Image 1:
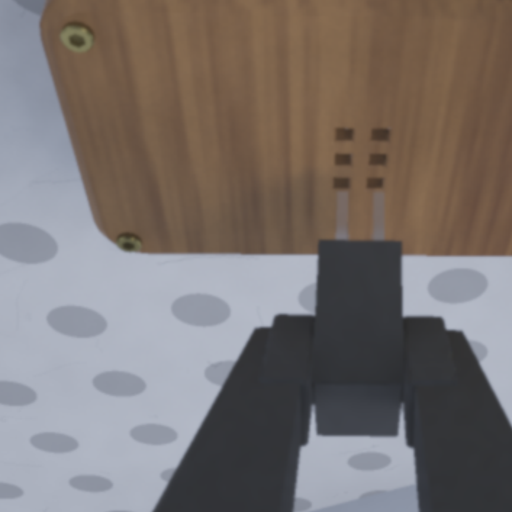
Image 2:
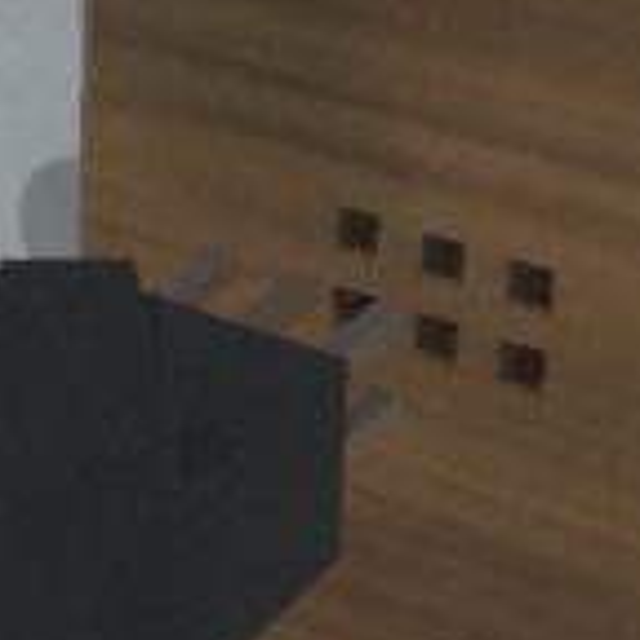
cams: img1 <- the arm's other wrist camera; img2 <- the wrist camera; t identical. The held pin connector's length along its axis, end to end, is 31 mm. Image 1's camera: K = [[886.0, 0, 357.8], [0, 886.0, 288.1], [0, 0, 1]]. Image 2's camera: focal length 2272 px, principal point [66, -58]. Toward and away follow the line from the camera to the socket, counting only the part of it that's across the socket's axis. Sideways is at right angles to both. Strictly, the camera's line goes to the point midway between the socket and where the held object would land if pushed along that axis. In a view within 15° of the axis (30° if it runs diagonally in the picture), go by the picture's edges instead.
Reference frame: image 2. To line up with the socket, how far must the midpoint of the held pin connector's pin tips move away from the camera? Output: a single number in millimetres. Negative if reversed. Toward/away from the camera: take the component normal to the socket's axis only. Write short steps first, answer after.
Image 2: tip at [305, 331], socket at [436, 298]
Image 1: tip at [360, 216], socket at [360, 161]
Let g be the gap along the axis, d the offset away from image 2's camera, and s the offset to the right in image 2
s ≈ -3.7 mm
In image 2 it looks 6.1 mm out along the axis: 0.61 g + 0.8 d + 0.02 s = 6.1
In image 1 it looks -0.3 mm across the axis (right is positive): 0.79 d + 0.62 s = -0.3
Solving: g = 6.8 mm, d = 2.5 mm
Answer: -2.5
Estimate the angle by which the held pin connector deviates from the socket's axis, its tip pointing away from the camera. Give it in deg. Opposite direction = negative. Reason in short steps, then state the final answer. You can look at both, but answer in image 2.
If it were straight, the held pin connector would be seen about 40° from end-on
It's seen about 40° from end-on
Its rear end leans 40 - 40 = 0°
Answer: 0
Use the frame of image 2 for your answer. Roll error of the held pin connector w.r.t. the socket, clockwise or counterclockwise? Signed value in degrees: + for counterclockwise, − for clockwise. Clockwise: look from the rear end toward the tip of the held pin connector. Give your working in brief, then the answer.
Across its tip, its midline runs from [213, 300] to [401, 363]
Matched to the socket, that would run from [213, 296] to [401, 367]
So it's rolled about 3° counterclockwise
Answer: 3
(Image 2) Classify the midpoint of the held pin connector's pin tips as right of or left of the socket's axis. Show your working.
Tip at [305, 331], socket at [436, 298]
Gap along the axis ≈ 6.9 mm
Pushed straight in, it lands at [362, 275]
Its miss has a component of 68.8 px left
Scale that way ≈ 18.36 px/mm
Offset = 68.8 / 18.36 = 3.7 mm
Answer: left
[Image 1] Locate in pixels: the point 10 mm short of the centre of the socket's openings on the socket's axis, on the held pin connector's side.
[362, 212]
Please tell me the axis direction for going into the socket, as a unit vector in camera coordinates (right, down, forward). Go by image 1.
[-0.03, -0.81, 0.58]
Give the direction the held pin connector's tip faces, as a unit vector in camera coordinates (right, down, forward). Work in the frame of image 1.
[0.01, -0.84, 0.54]
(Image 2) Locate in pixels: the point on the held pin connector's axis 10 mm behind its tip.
[203, 409]
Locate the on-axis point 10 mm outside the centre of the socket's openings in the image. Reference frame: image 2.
[355, 383]
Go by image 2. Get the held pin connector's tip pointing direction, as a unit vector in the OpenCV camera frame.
[0.59, -0.26, 0.76]
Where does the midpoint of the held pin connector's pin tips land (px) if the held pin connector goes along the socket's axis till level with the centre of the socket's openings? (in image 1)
[358, 182]
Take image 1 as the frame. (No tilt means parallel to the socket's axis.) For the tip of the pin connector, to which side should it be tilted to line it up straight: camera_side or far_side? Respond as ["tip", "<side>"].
["tip", "far_side"]
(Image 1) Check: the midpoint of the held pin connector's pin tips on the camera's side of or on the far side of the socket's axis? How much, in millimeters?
far side, 4.5 mm
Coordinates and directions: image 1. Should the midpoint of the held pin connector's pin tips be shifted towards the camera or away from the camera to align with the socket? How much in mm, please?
towards, 4.5 mm
